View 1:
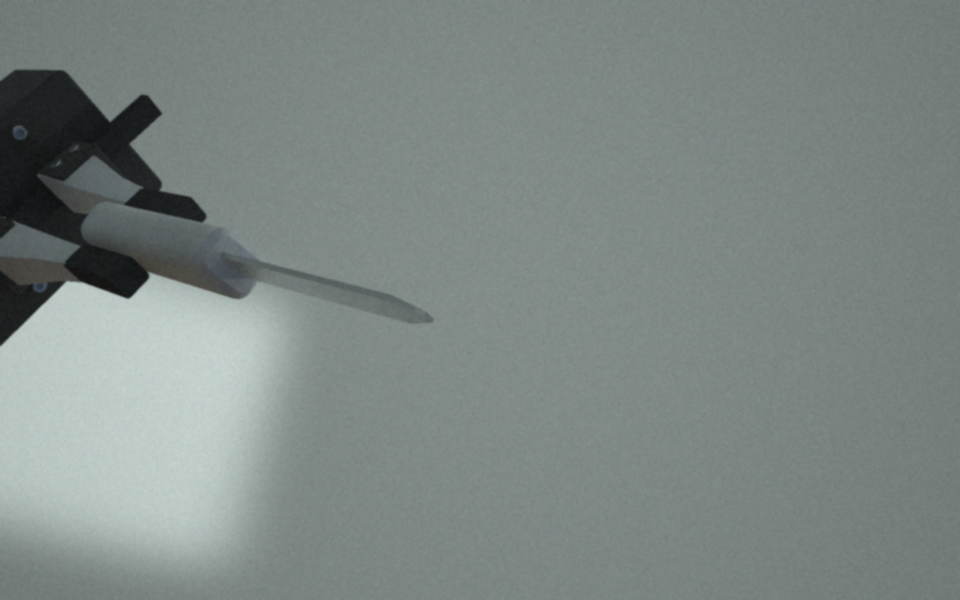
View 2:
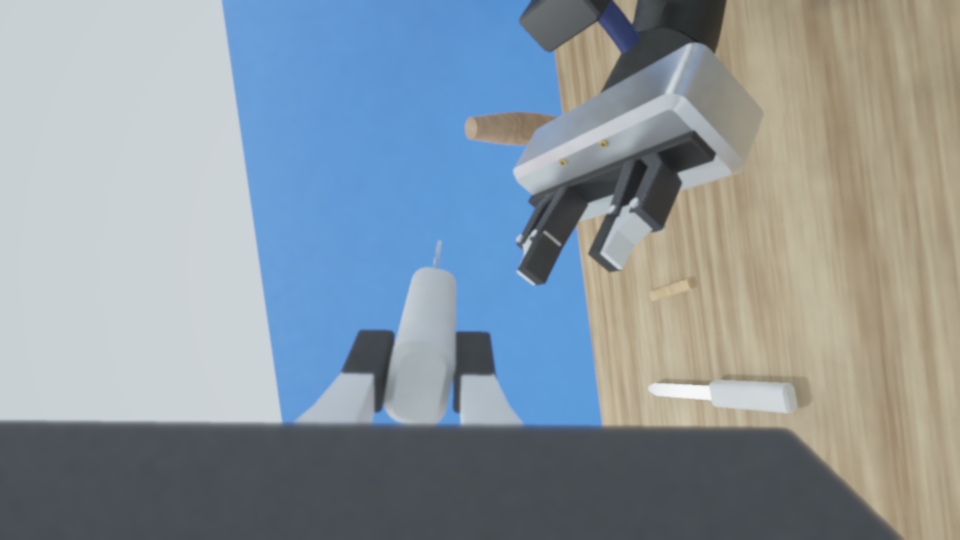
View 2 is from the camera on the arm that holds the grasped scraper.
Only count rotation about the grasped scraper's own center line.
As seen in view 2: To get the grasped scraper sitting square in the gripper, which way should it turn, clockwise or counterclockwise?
Counterclockwise
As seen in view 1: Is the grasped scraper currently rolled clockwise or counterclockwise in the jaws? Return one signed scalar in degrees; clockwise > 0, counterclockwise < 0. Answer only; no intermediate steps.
-10
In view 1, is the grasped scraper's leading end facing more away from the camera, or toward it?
Toward
